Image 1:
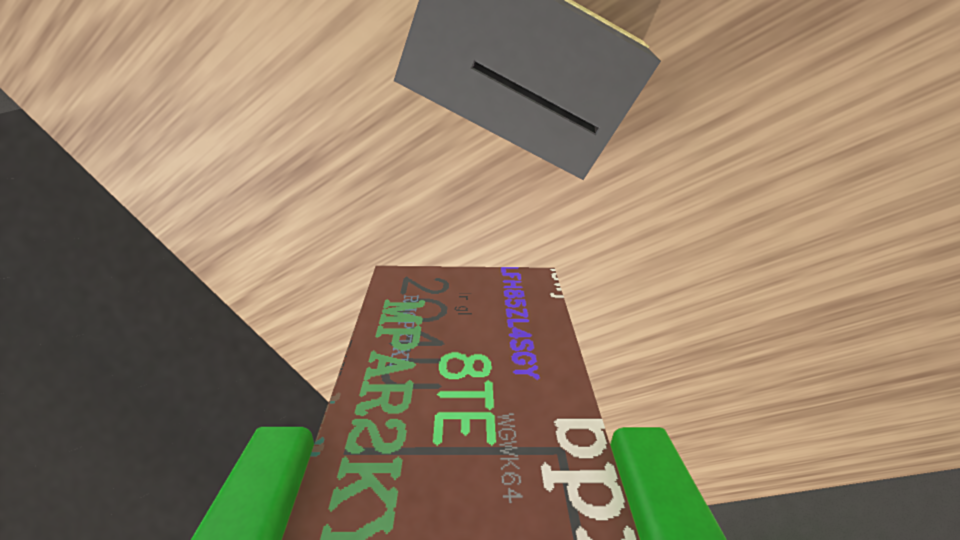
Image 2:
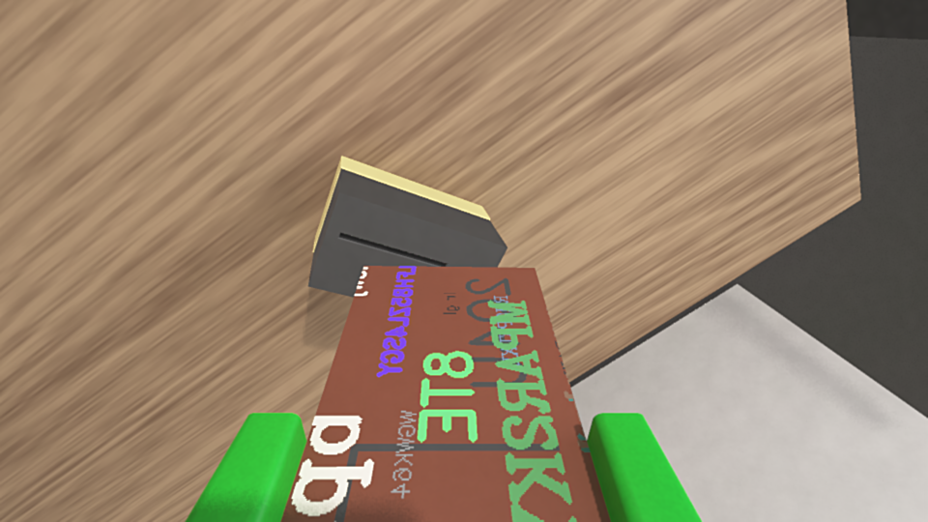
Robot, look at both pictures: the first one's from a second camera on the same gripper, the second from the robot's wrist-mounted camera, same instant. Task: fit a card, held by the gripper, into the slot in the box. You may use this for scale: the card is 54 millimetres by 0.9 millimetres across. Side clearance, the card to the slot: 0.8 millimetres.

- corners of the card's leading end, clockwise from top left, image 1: (380, 265), (549, 267), (549, 269), (380, 267)
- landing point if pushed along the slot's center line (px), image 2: (419, 186)
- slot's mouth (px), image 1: (536, 98)
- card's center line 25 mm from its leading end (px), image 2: (449, 317)
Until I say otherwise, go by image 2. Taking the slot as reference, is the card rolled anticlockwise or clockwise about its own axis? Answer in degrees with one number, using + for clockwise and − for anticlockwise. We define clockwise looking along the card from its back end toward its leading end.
-23
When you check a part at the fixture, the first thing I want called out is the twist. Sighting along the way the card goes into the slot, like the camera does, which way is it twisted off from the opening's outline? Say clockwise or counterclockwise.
counterclockwise
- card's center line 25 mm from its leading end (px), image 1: (465, 318)
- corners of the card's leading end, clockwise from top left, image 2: (368, 265), (530, 267), (530, 269), (368, 268)
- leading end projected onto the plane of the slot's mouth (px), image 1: (499, 174)
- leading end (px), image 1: (465, 267)
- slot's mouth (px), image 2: (395, 251)
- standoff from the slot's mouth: 76.3 mm
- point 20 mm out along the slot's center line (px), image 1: (532, 110)
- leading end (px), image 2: (450, 267)
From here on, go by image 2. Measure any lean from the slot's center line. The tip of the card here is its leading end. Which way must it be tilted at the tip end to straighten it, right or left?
left
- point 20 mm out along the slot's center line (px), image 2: (398, 271)
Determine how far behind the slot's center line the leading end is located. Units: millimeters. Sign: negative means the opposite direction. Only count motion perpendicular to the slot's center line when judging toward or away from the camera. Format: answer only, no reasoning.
-30.1
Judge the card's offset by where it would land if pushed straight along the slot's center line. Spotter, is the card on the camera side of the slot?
Yes
